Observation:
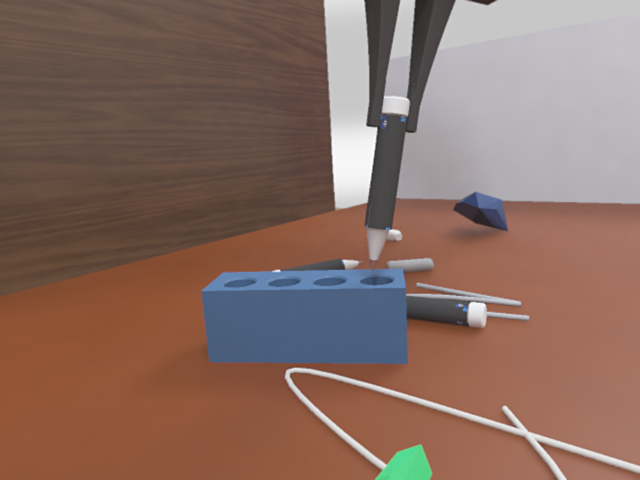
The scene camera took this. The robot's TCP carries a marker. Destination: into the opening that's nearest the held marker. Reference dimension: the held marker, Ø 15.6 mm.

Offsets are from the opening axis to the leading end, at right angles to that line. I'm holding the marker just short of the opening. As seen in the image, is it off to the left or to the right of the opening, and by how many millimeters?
To the left, 2.0 mm

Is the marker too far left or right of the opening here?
left

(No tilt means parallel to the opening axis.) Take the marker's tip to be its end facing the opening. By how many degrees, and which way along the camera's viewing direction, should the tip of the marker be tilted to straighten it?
4° away from the camera

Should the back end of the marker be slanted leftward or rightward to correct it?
It should be slanted leftward.

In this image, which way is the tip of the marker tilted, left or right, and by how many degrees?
Left, 10 degrees
